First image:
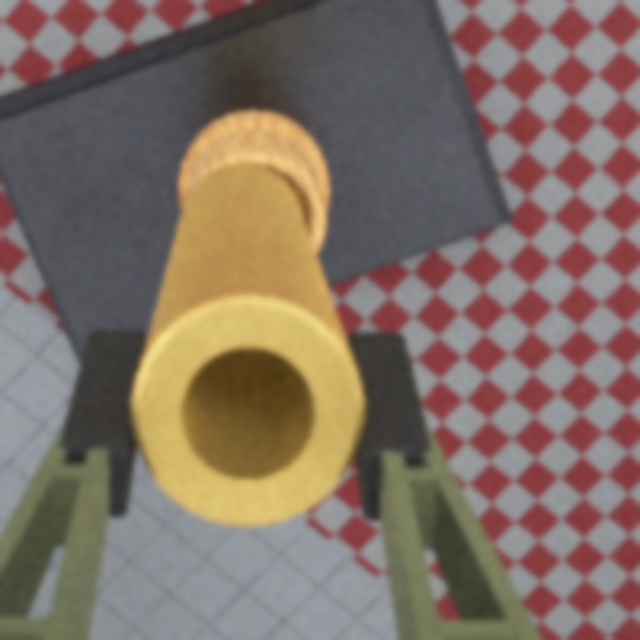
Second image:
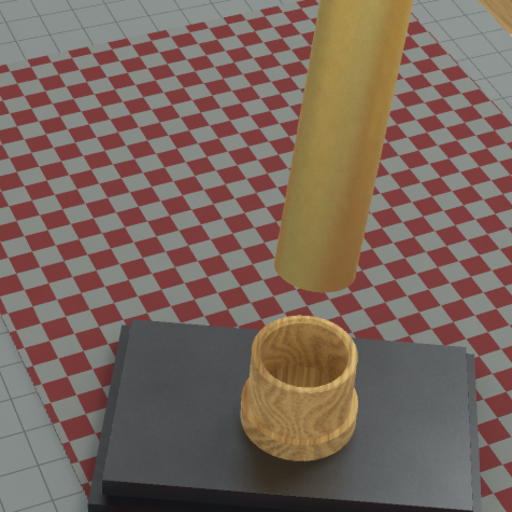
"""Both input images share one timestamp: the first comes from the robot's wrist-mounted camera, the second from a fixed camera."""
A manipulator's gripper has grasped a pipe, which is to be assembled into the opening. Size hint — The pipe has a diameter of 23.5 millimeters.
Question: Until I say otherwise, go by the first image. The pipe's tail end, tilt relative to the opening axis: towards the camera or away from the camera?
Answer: Towards
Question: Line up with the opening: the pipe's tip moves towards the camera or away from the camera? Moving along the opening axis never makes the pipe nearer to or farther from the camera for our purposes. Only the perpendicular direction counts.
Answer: Away
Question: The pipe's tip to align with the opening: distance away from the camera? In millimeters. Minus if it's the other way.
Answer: 9
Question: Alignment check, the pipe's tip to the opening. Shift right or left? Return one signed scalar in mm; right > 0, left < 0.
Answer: 3
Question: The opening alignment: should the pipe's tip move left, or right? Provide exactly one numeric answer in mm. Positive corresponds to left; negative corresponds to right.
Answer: -3
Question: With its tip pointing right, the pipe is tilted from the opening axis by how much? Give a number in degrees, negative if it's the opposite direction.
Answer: -1
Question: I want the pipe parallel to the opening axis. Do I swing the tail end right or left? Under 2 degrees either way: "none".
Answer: none
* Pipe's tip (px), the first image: (241, 222)
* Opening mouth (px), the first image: (254, 221)
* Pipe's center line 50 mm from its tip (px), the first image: (243, 273)
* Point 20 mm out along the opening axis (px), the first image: (254, 255)
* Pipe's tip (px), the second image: (314, 268)
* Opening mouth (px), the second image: (304, 352)
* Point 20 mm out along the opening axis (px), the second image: (309, 303)
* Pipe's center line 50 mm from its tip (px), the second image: (344, 114)
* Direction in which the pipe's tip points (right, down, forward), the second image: [-0.15, 0.83, 0.54]
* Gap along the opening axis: 25 mm
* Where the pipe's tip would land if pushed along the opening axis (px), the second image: (308, 330)
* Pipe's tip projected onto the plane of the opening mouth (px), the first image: (242, 182)
